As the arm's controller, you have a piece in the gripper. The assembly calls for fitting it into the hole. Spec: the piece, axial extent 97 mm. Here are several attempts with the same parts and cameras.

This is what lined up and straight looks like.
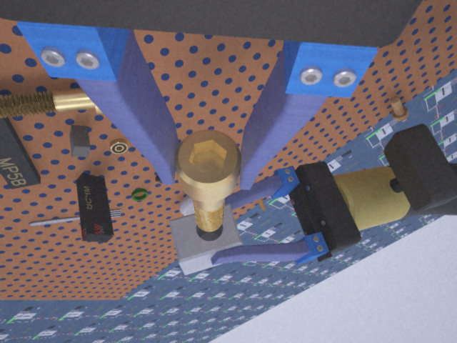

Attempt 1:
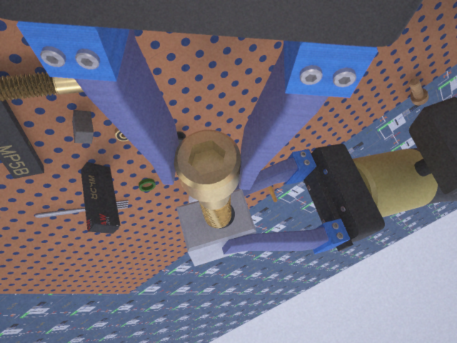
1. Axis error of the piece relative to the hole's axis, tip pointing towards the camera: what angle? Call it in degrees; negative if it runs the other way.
-1
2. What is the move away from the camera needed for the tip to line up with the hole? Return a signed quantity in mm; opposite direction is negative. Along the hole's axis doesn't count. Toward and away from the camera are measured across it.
1
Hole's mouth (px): (220, 214)
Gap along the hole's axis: 1 mm

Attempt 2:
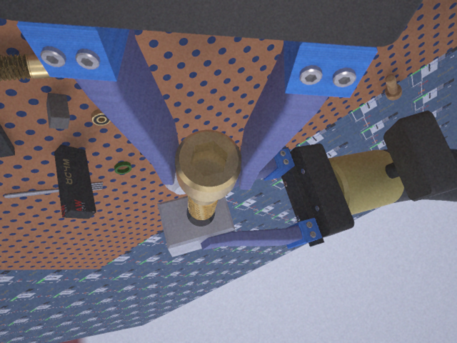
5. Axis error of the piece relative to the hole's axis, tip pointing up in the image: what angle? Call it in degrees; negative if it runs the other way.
0
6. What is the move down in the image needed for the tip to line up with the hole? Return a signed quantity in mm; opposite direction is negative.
2
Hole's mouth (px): (200, 212)
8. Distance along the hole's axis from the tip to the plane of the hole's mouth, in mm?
Unclear when looking along the axis: roughly 0 to 24 mm. A look from the side would settle it.

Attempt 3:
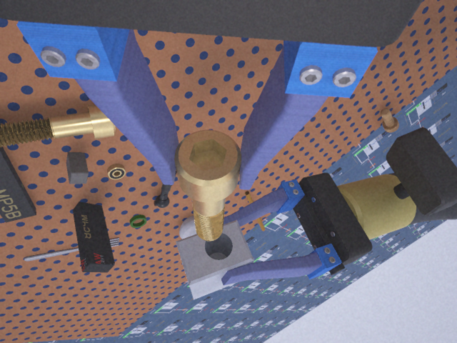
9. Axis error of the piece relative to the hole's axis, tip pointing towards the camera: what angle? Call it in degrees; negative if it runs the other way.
0
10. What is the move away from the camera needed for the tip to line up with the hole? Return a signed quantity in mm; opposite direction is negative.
-6
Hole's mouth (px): (218, 246)
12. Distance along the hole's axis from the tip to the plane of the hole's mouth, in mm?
Unclear from this far: roughly 14 to 40 mm. A closer look would settle it.

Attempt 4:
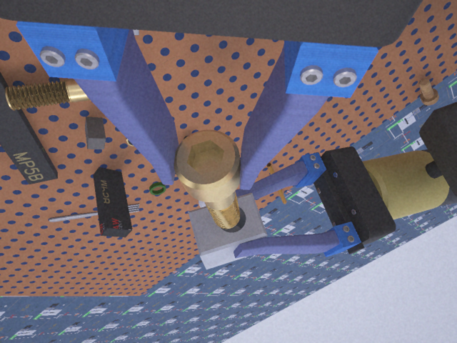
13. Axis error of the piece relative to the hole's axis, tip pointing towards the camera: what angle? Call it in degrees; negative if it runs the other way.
-1
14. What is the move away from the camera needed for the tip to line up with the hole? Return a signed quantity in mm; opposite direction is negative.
0
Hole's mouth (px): (231, 218)
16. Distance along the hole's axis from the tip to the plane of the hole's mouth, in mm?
Unclear from this far: roughly 0 to 23 mm. A closer look would settle it.

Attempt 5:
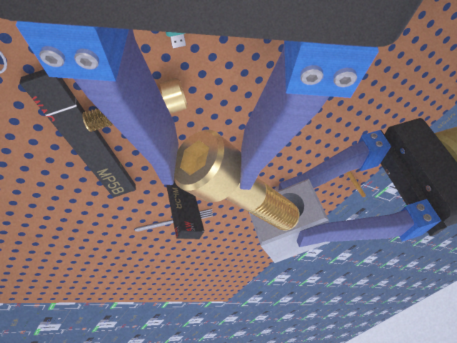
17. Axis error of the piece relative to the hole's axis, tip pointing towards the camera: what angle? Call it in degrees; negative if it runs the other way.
6
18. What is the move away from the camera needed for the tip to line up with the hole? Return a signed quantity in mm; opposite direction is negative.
11
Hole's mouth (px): (289, 206)
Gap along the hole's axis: 14 mm

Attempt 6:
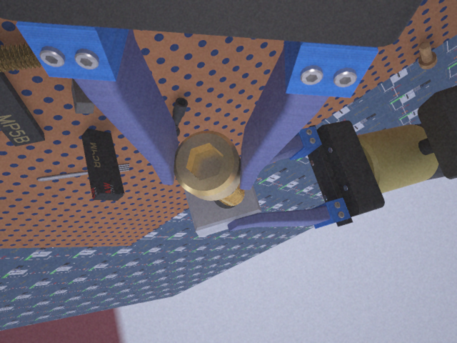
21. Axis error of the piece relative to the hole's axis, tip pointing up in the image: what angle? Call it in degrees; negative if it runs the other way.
3
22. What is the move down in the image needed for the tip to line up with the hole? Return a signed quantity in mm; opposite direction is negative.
1
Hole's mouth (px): (226, 194)
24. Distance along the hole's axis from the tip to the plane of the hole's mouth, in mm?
Unclear when looking along the axis: roughly 0 to 20 mm. A look from the side would settle it.

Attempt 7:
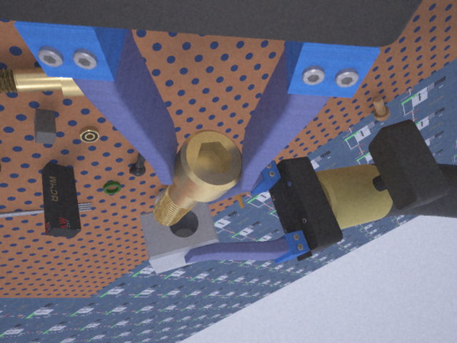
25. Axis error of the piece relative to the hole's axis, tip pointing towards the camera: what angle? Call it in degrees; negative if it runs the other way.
-4
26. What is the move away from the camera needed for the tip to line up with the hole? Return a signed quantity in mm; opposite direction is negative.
-7
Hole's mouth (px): (183, 223)
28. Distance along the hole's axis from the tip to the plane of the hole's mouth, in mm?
Unclear from this far: roughly 1 to 26 mm. A closer look would settle it.
